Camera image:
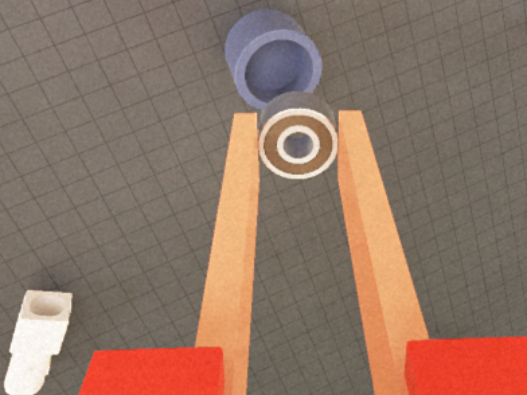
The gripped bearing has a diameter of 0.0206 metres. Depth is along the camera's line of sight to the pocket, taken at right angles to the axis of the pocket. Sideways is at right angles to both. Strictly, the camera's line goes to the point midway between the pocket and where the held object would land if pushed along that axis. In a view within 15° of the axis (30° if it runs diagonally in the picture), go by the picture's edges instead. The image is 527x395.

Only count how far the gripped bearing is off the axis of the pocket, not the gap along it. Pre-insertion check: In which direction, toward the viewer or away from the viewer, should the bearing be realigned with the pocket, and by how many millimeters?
Toward the viewer, 6.9 mm
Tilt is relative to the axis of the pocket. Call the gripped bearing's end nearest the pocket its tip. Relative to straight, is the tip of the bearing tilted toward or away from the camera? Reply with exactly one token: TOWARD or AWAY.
AWAY
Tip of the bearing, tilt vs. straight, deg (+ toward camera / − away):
-7°
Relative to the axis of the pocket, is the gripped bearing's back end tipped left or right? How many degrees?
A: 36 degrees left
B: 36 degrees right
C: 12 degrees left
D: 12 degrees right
C
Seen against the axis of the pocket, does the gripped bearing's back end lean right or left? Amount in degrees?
12 degrees left
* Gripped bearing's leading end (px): (297, 125)
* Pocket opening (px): (279, 72)
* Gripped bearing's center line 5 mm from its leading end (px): (297, 135)
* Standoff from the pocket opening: 18.4 mm
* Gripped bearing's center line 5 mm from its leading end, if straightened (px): (302, 135)
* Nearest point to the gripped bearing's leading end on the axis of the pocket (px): (296, 100)
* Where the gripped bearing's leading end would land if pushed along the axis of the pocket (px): (280, 94)
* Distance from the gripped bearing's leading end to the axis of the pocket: 7.5 mm
